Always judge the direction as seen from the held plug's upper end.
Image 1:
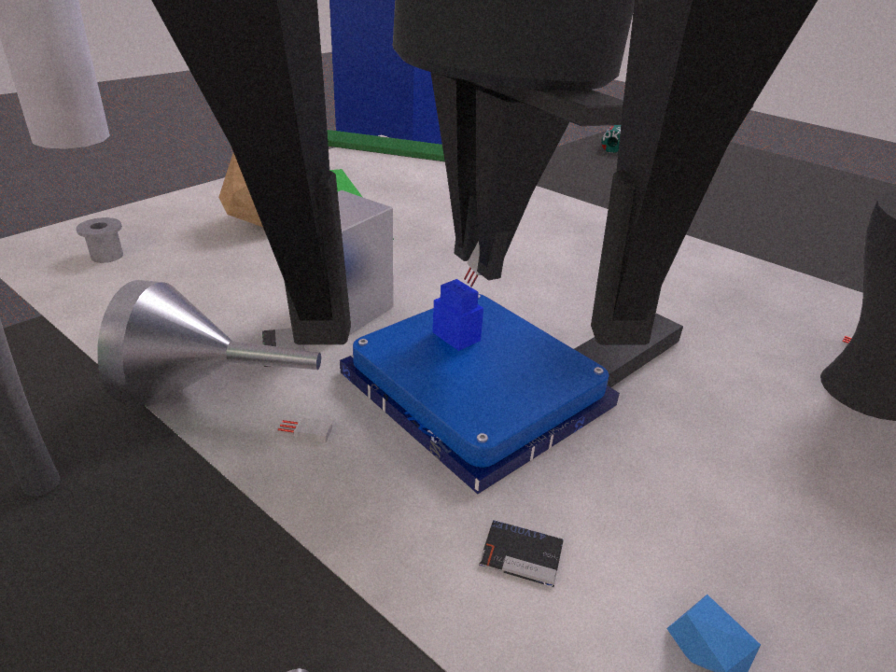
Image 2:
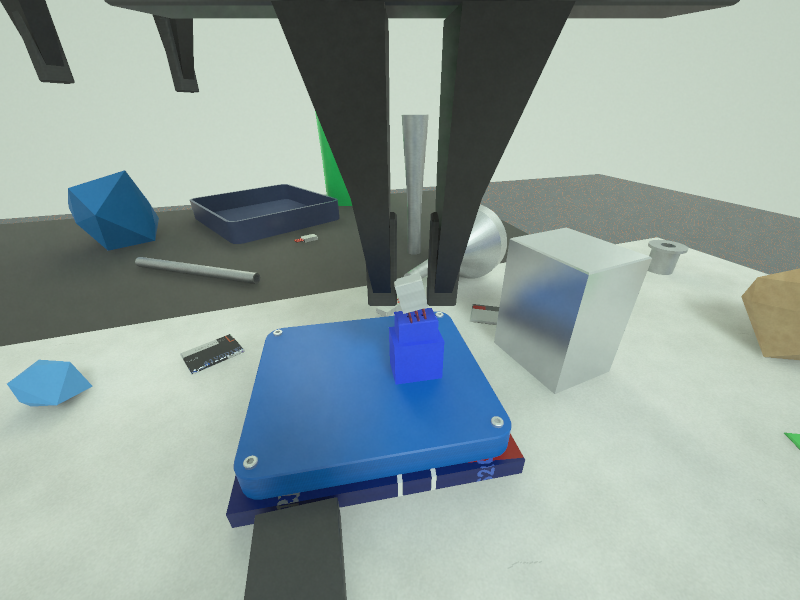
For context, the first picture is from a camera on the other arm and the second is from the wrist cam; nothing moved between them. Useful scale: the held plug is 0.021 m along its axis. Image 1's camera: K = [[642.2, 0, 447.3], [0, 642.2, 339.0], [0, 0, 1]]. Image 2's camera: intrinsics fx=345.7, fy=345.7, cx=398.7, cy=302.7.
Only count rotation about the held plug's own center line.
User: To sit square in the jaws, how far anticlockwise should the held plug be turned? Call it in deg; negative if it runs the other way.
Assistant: -10
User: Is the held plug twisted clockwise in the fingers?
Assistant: No
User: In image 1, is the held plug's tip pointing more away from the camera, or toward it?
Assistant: Away
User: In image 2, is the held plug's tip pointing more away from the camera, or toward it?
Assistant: Away
